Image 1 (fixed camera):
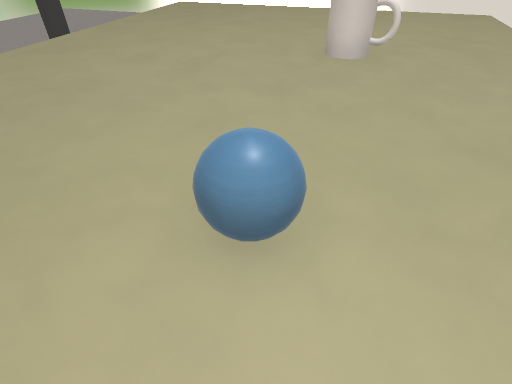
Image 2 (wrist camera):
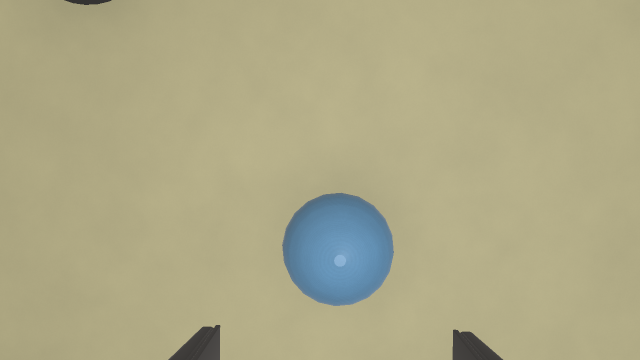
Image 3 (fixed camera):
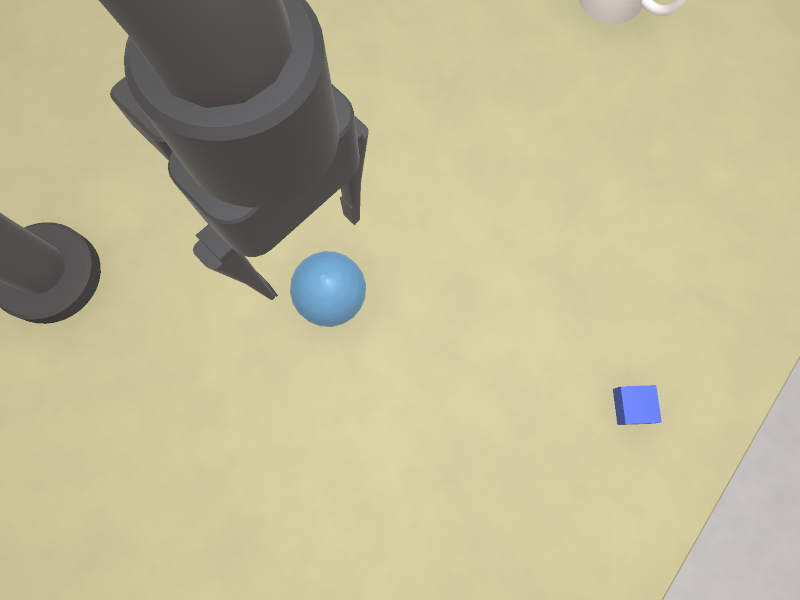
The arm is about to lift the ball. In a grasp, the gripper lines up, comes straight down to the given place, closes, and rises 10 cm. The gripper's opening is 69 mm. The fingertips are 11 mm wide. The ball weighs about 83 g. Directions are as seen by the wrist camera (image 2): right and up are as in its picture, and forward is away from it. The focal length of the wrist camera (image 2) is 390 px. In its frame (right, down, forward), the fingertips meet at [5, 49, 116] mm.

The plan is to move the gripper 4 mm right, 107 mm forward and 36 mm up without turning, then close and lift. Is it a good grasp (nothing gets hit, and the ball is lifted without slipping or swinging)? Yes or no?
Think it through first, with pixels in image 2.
Open fingertips: [275, 202] and [395, 204]
Their height above the table: 35 mm
Way in: clear.
The fingers overlap it by 22 mm from their tips.
They meet a corner or a slope.
That's too steep for friction to hold.
Answer: No
